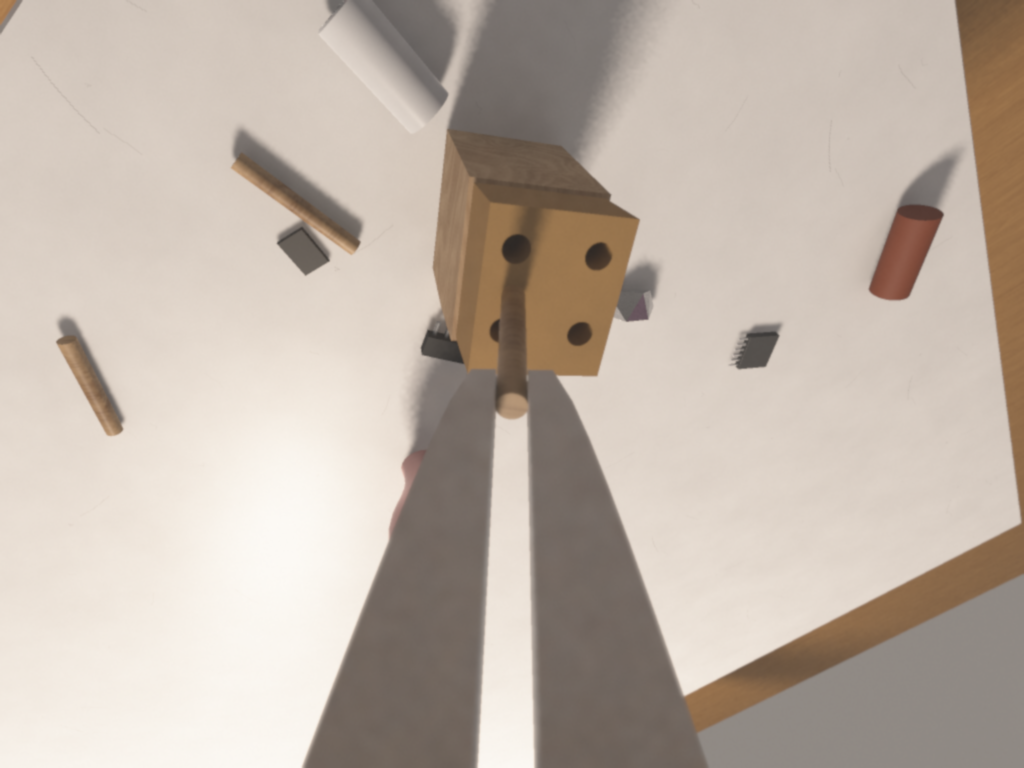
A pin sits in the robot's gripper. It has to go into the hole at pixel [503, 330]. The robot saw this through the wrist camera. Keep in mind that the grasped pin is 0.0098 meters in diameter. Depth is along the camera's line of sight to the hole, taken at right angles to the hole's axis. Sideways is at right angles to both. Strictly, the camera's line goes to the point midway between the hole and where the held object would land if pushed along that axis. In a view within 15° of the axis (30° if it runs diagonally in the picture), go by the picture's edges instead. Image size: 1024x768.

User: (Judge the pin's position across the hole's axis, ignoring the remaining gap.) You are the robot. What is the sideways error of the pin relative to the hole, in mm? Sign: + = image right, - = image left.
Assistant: +10.5 mm
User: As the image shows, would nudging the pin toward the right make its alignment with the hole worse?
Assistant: Yes
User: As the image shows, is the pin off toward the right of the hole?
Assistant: Yes
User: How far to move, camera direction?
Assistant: 12.4 mm away from the camera.
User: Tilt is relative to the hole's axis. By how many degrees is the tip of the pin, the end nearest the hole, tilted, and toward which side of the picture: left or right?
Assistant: 14° to the right
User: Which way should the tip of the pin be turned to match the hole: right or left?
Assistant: Left
